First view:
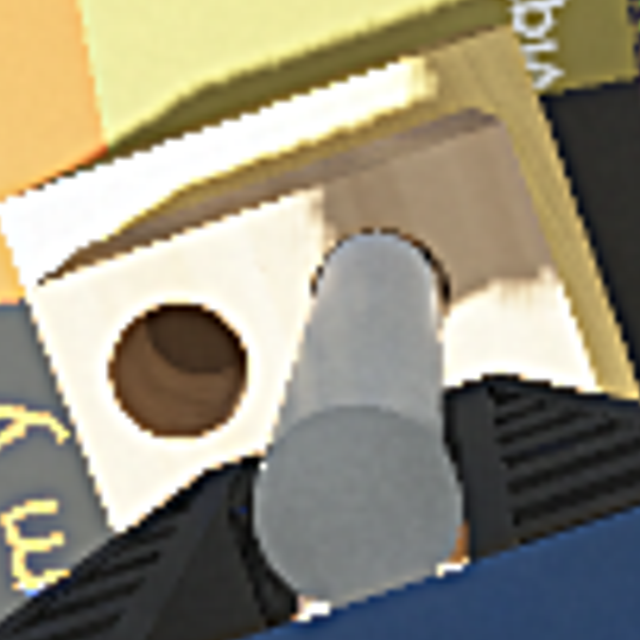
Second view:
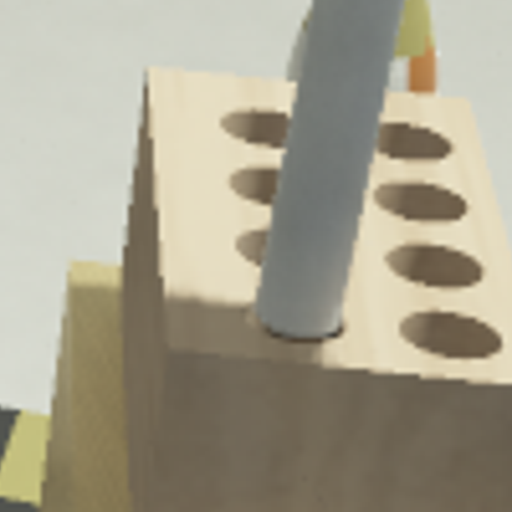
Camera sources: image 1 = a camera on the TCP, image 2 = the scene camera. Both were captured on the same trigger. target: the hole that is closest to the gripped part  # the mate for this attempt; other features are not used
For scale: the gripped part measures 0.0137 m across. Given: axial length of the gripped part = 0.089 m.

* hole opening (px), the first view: (380, 299)
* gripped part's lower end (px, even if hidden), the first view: (376, 290)
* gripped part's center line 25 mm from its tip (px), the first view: (372, 329)
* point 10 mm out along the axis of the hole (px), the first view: (382, 313)
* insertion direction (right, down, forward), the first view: [-0.06, -0.06, 1.00]
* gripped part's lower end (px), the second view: (295, 320)
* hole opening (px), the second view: (294, 318)
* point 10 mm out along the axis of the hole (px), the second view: (302, 261)
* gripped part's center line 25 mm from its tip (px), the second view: (324, 176)
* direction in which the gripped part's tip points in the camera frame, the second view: [-0.12, 0.93, 0.35]
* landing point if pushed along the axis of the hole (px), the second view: (295, 322)
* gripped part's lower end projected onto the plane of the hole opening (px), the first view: (376, 289)
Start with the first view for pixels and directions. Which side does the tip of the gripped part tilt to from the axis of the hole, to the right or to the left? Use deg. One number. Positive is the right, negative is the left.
2.4
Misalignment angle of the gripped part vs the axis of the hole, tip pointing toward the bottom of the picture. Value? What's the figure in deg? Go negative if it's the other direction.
-0.9
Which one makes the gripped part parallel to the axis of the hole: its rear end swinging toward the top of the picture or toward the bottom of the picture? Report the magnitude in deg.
up, 0.9 degrees
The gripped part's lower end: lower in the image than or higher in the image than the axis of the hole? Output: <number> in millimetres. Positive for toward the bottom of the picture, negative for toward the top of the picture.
-1.2
